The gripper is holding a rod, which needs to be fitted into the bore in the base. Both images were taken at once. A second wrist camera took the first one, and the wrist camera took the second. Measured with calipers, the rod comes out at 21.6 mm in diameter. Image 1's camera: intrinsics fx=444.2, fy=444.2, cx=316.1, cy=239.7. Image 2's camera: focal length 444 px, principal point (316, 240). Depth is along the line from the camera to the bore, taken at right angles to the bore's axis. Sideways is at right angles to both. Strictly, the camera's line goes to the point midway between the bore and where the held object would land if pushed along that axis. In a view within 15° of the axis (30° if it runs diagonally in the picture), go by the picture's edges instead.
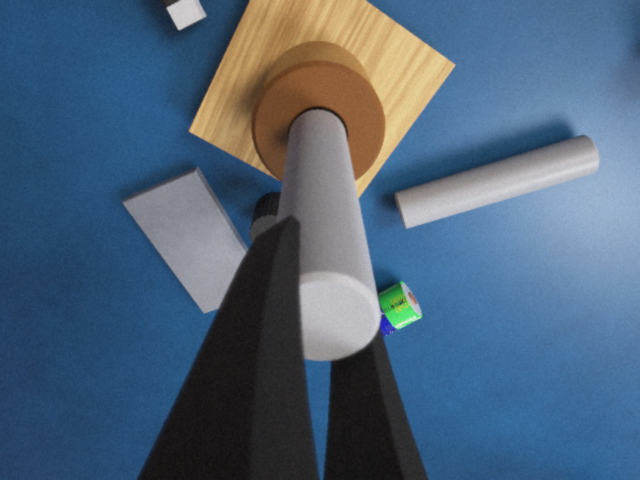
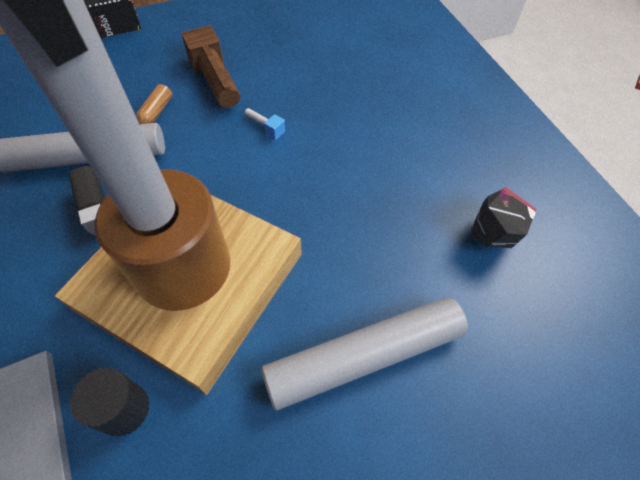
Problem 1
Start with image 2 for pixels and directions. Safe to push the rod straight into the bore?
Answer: Yes. It's lined up and straight, so guide it straight in.
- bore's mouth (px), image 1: (317, 136)
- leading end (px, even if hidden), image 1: (317, 137)
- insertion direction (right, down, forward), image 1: [-0.01, -0.52, 0.85]
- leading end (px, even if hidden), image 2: (150, 211)
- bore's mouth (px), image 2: (152, 213)
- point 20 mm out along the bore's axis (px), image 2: (136, 185)
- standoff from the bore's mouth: 1.5 mm
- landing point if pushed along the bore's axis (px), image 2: (151, 213)
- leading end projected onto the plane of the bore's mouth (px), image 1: (317, 135)
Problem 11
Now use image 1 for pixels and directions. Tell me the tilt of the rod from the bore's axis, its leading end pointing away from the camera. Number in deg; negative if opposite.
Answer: 0
